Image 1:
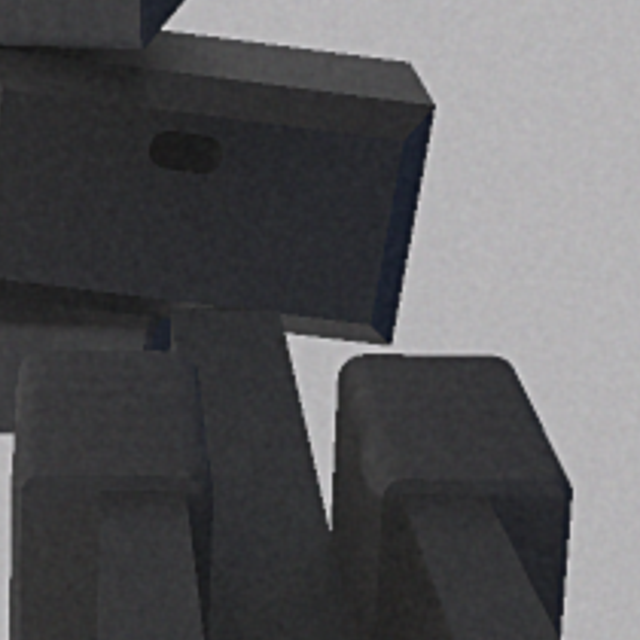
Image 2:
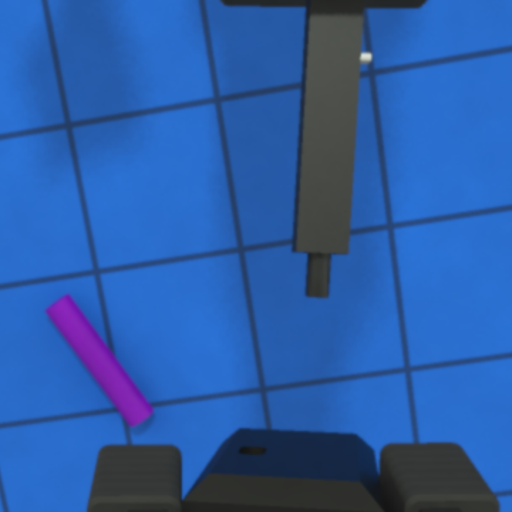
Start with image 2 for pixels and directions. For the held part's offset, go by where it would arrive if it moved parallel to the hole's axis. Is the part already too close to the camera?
No
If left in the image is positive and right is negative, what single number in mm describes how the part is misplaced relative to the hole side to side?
-6.8 mm
